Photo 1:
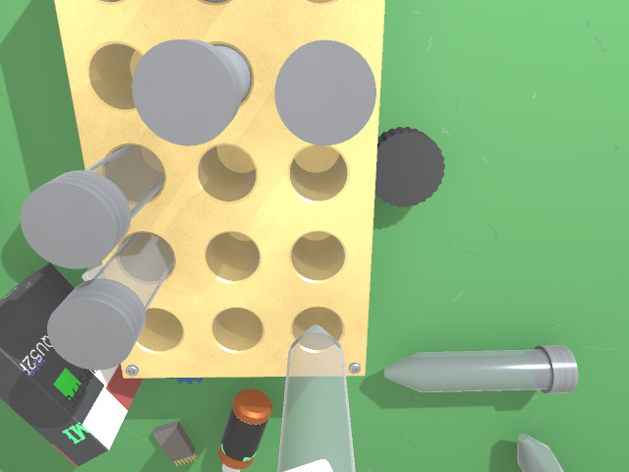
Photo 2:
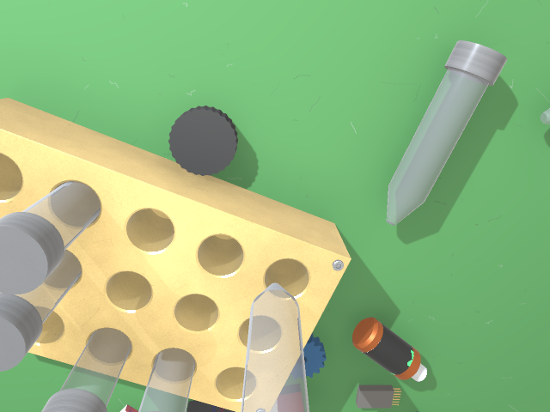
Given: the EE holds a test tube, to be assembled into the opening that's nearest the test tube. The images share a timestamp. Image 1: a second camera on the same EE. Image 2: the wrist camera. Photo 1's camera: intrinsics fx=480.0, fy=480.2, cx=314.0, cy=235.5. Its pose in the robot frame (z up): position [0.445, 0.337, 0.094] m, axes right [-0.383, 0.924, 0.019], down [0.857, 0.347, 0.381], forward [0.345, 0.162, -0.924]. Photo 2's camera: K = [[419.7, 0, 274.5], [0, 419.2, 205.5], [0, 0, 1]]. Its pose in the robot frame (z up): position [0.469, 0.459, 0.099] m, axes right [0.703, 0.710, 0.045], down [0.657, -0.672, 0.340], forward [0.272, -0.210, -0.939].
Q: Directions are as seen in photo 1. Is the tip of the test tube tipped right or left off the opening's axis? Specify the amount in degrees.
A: right, 1 deg
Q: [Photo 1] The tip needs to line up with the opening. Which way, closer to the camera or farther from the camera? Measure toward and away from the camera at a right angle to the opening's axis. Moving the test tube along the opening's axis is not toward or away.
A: farther
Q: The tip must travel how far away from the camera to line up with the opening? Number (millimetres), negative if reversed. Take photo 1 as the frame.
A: 7.0
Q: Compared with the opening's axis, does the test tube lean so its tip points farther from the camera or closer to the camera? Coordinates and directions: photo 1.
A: farther
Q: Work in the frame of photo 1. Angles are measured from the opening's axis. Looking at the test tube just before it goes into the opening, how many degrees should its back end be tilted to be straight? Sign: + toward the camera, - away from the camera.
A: -2°
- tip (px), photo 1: (315, 330)
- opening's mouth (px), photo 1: (317, 330)
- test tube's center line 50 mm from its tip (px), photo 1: (316, 406)
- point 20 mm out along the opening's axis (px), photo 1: (318, 356)
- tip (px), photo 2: (275, 287)
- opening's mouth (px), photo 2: (286, 279)
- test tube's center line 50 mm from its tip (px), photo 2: (275, 354)
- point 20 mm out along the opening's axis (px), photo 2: (289, 300)
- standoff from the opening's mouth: 10.8 mm
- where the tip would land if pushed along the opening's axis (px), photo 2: (274, 277)
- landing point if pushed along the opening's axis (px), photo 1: (315, 317)
